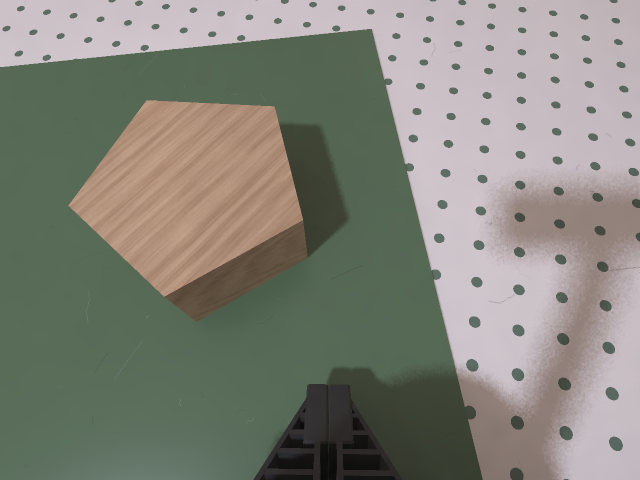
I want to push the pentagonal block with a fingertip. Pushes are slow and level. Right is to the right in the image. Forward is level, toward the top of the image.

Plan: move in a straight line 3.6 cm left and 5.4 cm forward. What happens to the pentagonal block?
It slides along with almost no turn.

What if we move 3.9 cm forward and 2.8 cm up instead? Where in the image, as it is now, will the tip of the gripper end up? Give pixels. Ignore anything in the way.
(327, 267)

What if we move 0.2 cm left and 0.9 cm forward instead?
(323, 374)

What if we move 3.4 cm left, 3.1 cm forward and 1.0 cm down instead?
(241, 319)
